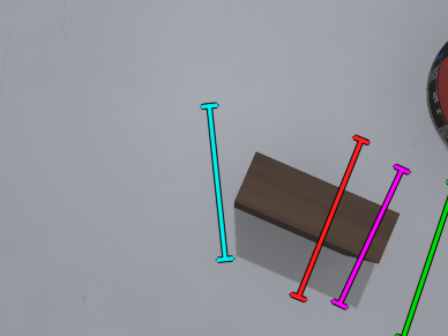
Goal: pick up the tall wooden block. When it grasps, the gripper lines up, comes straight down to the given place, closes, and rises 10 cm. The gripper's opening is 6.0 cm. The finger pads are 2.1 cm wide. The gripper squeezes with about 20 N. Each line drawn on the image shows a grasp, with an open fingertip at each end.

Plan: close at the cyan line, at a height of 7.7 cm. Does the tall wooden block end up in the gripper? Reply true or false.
false
